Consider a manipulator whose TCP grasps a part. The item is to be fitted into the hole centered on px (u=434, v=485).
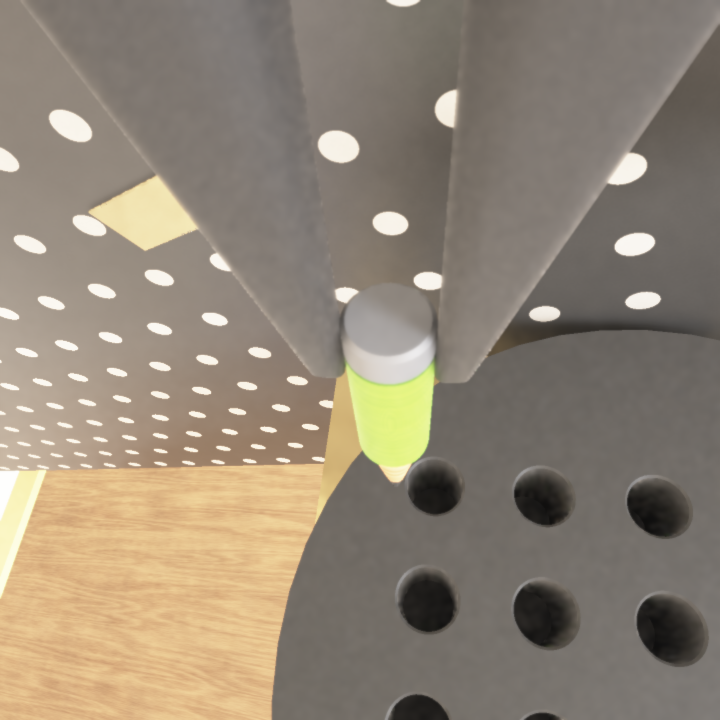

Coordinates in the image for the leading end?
(396, 484)

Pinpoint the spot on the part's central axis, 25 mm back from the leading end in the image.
(394, 453)

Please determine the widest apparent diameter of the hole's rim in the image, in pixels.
56 px

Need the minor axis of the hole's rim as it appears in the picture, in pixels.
54 px

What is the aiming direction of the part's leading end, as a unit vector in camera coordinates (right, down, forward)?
[0.07, 0.51, 0.86]

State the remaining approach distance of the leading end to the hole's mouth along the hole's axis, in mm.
Unclear when looking along the axis: about 5 to 26 mm. A look from the side would help.

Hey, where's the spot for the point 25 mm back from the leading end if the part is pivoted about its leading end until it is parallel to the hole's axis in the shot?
(390, 460)

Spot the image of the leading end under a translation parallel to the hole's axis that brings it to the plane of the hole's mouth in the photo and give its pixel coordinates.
(399, 499)

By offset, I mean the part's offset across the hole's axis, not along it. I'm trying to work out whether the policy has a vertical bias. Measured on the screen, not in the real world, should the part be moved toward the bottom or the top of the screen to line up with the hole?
Top

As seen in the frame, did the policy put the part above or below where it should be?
Below

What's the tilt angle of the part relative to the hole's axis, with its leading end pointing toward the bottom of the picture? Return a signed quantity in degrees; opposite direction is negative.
4

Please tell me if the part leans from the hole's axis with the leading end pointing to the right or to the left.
Left

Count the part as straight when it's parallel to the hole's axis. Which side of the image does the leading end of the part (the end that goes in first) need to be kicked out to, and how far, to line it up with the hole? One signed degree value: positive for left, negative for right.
-2°

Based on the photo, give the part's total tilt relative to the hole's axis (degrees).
5°
